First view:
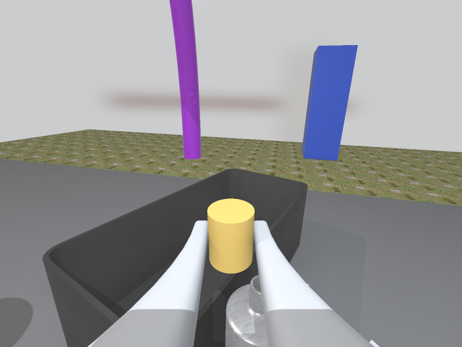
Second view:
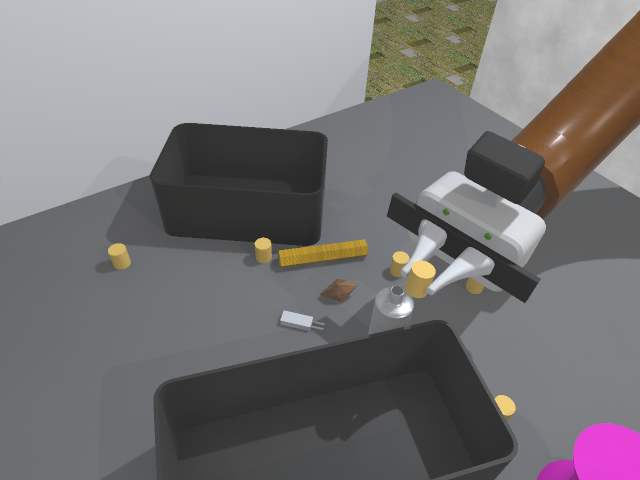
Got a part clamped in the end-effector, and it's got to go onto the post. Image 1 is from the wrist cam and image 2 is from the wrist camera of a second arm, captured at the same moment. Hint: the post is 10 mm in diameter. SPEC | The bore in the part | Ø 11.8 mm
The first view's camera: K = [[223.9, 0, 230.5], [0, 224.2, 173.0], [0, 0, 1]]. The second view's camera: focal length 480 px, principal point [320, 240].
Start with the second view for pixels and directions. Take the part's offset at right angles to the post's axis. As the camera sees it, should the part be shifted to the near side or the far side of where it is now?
the far side

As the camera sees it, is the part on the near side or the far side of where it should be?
the near side

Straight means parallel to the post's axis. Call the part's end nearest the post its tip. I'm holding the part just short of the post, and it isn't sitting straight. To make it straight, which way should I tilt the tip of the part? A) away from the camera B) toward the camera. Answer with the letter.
A

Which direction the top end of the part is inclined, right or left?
It is inclined to the right.

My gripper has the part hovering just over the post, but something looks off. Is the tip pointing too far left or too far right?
Too far left.

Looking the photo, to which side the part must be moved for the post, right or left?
Left

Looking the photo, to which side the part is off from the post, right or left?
Right
